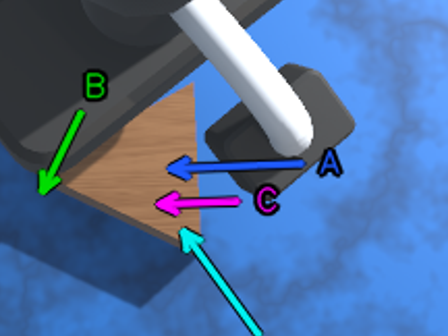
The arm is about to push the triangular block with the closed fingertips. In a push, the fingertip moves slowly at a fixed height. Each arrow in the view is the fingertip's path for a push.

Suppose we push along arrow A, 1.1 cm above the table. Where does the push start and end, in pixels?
From (301, 163) to (170, 168)

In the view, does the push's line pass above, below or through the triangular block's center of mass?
Through it

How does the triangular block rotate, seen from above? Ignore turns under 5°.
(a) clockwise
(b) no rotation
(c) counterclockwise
b
